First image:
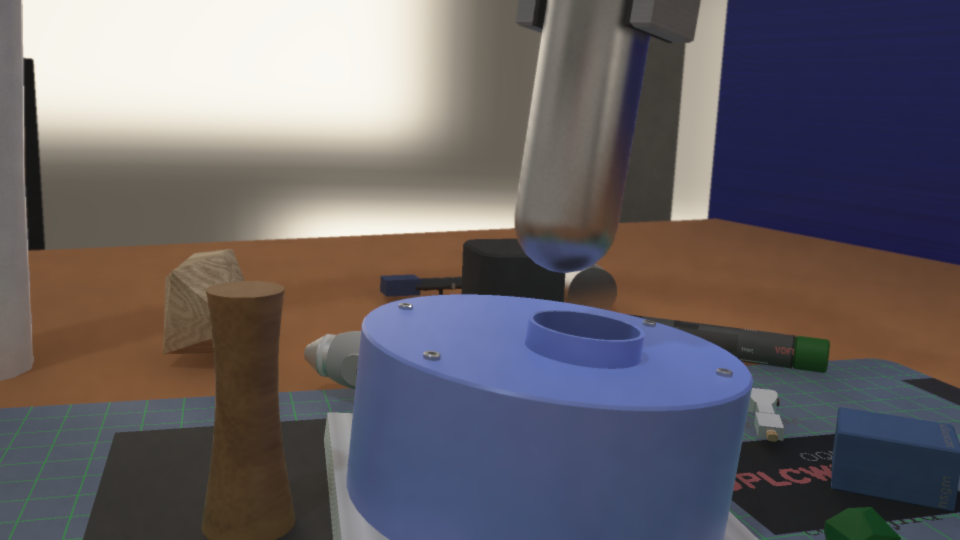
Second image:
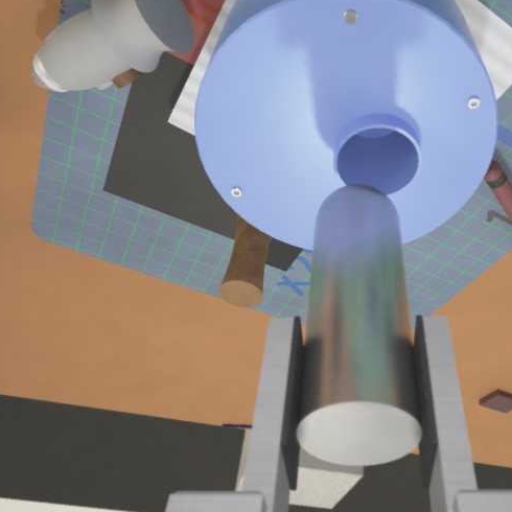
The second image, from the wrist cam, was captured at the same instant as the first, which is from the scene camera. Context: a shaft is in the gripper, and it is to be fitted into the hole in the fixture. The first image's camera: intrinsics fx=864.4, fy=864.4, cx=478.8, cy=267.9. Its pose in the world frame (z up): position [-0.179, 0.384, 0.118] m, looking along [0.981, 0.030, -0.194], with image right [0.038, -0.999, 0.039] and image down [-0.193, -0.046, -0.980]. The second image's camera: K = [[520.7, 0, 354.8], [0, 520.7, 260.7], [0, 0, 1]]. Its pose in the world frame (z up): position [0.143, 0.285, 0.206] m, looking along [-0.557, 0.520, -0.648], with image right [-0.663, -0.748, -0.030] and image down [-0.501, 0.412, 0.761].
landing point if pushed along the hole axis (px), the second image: (356,178)
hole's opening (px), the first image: (586,324)
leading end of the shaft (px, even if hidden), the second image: (357,202)
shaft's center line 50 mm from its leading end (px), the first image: (587,85)
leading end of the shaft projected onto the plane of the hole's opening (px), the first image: (550,320)
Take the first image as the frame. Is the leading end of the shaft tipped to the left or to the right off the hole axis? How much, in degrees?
left, 1.1°
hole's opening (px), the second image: (377,163)
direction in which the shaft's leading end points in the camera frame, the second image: [0.00, -0.68, 0.74]
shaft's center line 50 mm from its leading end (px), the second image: (358,308)
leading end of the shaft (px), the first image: (557,270)
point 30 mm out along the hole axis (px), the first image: (602,216)
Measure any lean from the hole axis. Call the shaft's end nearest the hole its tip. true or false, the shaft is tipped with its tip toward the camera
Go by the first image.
true
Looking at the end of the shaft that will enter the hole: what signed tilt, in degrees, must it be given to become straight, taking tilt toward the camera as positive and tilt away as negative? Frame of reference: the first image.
-3.0°
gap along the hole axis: 14 mm
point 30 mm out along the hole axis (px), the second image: (382,218)
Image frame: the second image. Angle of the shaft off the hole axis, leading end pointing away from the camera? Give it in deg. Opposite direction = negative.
3.1
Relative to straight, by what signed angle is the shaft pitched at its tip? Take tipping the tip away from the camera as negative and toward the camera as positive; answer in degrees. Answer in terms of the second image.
-3.1°
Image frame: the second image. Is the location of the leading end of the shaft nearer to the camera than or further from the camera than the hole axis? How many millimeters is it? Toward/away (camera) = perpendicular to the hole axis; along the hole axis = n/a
further, 6 mm
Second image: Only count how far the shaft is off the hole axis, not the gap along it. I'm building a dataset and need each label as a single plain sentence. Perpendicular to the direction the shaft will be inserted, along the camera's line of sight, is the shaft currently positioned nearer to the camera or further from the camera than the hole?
It is positioned further from the camera.
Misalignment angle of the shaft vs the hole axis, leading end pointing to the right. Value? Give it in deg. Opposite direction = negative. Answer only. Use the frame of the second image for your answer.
0.7
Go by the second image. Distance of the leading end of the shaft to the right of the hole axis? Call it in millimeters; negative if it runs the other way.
-8
